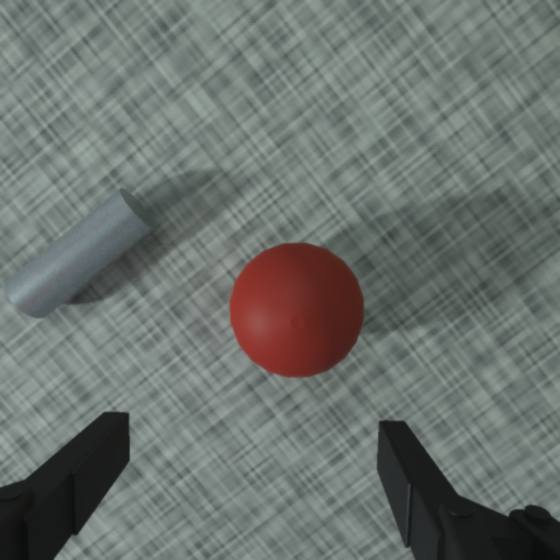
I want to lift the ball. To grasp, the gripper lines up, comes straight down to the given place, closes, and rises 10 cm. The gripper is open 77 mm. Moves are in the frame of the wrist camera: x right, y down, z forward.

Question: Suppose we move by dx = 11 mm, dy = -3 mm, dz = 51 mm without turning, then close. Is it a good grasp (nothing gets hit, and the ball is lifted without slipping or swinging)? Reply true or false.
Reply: false

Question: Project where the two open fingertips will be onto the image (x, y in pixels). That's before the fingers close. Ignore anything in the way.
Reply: (196, 386) and (378, 392)

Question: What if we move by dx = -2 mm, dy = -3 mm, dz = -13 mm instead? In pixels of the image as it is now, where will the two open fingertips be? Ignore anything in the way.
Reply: (107, 440) and (381, 449)

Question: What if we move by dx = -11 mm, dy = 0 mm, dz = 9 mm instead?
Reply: (106, 427) and (338, 434)
